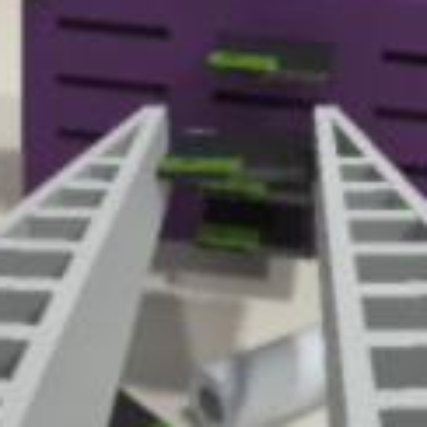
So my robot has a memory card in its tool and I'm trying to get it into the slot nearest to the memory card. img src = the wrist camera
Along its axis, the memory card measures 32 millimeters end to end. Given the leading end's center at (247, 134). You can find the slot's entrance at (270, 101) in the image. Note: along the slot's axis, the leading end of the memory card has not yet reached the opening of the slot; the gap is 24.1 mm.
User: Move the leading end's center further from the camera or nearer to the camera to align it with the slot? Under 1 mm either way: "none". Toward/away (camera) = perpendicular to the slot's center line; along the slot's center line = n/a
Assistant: Further
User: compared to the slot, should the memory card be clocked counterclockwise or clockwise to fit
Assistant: clockwise
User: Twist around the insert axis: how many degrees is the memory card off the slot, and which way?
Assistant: 5.8°, counterclockwise
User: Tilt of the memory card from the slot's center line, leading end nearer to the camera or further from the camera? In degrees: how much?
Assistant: Further, 11.7°
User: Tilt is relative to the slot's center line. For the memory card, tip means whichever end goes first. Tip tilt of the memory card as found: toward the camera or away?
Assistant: As found, the tip is tilted 11.7° away from the camera.
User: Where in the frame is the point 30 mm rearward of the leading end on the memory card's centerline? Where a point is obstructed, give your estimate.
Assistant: (236, 171)
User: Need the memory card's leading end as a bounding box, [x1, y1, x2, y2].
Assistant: [183, 128, 311, 140]
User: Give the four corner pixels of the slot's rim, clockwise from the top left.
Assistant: (213, 89), (328, 101), (326, 114), (212, 102)
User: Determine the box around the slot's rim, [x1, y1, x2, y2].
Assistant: [212, 89, 328, 114]
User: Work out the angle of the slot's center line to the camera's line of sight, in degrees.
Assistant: 20.5°
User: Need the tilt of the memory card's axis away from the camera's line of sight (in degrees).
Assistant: 11.4°
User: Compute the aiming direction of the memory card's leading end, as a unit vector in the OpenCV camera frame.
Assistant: [0.01, -0.15, 0.99]
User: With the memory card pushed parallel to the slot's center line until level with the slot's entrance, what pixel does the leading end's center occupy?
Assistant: (255, 91)
